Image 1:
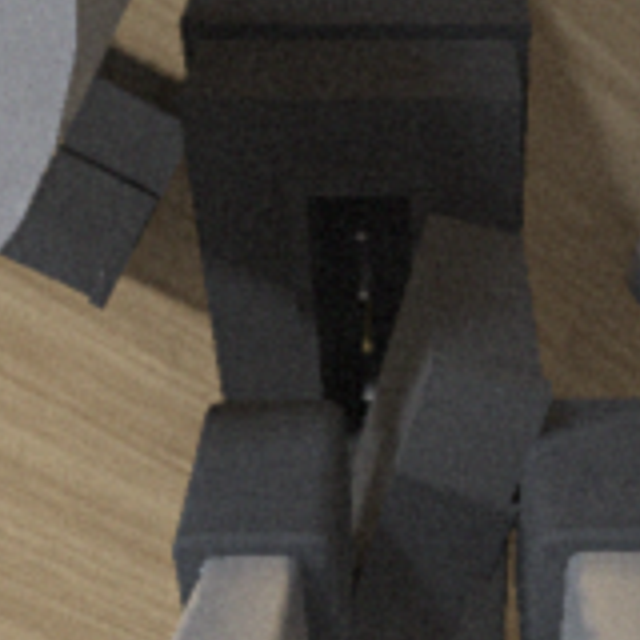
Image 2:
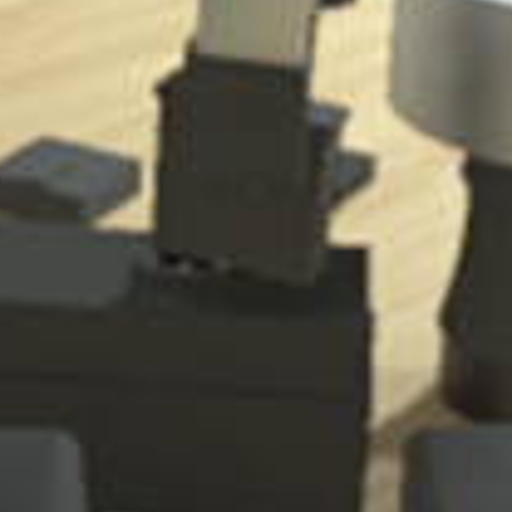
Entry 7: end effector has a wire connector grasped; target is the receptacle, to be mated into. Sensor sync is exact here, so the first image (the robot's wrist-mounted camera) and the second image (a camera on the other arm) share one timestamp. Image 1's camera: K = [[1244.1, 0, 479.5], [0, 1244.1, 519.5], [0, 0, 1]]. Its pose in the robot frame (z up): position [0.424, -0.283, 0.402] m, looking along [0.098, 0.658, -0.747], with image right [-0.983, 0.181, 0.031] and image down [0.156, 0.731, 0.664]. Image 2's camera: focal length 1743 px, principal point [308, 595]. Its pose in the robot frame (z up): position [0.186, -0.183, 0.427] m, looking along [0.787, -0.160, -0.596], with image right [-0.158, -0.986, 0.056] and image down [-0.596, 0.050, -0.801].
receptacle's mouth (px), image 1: [365, 329]
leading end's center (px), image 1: [433, 352]
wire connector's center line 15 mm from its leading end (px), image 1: [435, 444]
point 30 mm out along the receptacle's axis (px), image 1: [350, 543]
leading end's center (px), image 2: [237, 257]
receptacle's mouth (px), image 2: [241, 259]
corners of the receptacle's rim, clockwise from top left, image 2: [159, 242], [326, 253], [325, 278], [152, 266]
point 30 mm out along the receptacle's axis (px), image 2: [247, 81]
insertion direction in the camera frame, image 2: [-0.06, 0.80, 0.60]
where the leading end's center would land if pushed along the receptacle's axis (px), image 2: [236, 277]
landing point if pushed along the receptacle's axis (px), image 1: [433, 331]
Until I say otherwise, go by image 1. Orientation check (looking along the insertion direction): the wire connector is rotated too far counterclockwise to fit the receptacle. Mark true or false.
False
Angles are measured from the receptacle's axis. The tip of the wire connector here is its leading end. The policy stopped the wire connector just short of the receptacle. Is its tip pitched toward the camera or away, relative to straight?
Its tip is pitched away from the camera.
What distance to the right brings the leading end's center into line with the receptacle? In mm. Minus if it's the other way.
-7
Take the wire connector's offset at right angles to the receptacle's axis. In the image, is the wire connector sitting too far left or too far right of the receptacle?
Right
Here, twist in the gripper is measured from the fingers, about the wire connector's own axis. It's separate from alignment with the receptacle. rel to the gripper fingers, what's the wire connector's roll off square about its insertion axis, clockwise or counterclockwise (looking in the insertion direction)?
clockwise
